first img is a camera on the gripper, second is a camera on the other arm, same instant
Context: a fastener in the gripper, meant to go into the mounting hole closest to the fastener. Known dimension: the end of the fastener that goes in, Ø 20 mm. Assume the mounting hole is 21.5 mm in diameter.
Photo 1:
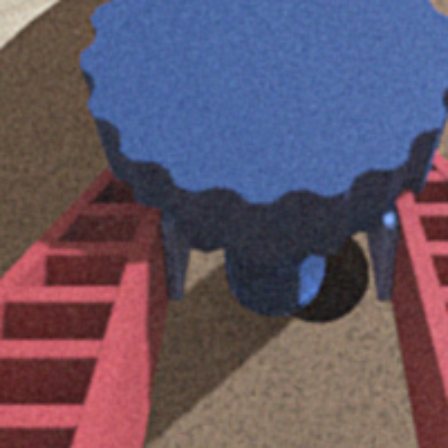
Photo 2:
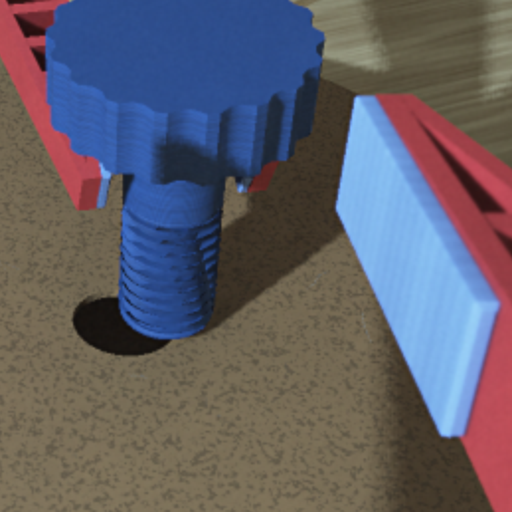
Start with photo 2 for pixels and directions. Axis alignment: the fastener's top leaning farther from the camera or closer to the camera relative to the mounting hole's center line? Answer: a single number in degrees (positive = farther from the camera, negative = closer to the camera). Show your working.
If it were straight, the fastener would be seen about 52° from end-on
It's seen about 45° from end-on
Its top leans 52 - 45 = 7° closer to the camera, so its bottom points farther from the camera
So: -7
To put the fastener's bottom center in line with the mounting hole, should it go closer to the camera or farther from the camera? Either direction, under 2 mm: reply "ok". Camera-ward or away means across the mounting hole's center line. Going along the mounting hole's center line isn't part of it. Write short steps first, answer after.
Photo 2: bottom at (165, 307), mounting hole at (124, 321)
Photo 1: bottom at (274, 272), mounting hole at (317, 272)
Let g be the gap along the axis, d the offset away from photo 2's camera, and s the offset to the right in photo 2
s ≈ 8.2 mm
In photo 2 it looks 3.8 mm out along the axis: 0.78 g + 0.63 d - 0.01 s = 3.8
In photo 1 it looks 0.4 mm out along the axis: 0.34 g - 0.89 d + 0.3 s = 0.4
Solving: g = 2.4 mm, d = 3.2 mm
So: closer
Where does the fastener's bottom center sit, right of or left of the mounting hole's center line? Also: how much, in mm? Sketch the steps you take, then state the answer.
Bottom at (165, 307), mounting hole at (124, 321)
Gap along the axis ≈ 2.4 mm
Pushed straight in, it lands at (164, 316)
Its miss has a component of 39.8 px right
Scale that way ≈ 4.85 px/mm
Offset = 39.8 / 4.85 = 8.2 mm
So: 8.2 mm right
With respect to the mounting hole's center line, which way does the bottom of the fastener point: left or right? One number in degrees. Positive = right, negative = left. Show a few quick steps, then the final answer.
Bottom at (165, 307)
50 mm back along its center line: (178, 111)
If it were straight, that would be at (190, 95)
The difference has a component of 10.7 px left
At about 5.49 px/mm, that's 10.7 / 5.49 = 1.9 mm
Its top leans asin(1.9 / 50) = 2° that way, so its bottom points right
So: +2
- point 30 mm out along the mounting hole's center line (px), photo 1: (313, 210)
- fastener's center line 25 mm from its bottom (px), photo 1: (273, 209)
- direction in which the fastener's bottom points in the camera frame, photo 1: [0.00, 0.59, 0.81]
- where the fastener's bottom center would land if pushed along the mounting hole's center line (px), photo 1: (275, 276)
